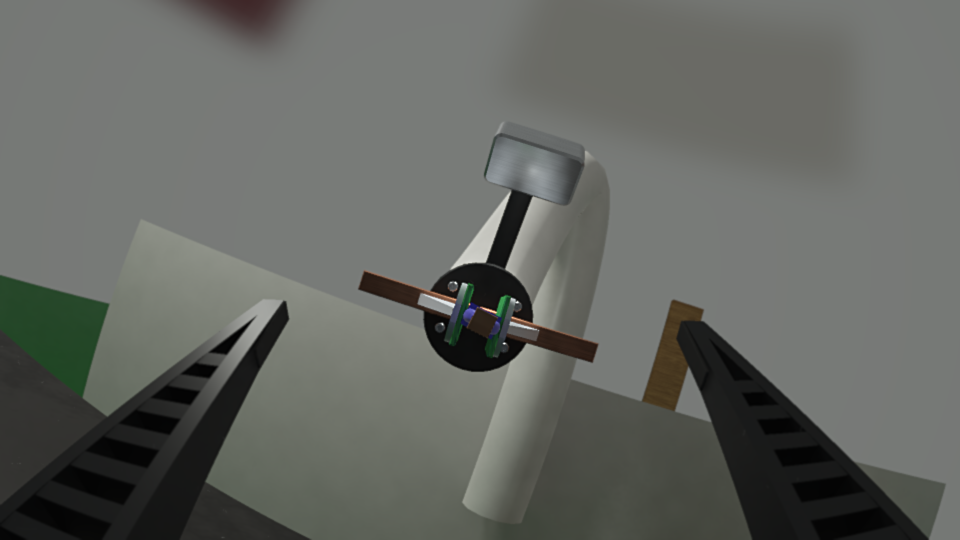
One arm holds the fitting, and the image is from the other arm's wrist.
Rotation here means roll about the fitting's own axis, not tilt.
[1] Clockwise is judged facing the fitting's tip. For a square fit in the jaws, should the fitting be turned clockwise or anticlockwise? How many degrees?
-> 10° anticlockwise
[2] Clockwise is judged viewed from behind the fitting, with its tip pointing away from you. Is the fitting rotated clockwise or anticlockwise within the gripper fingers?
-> Anticlockwise
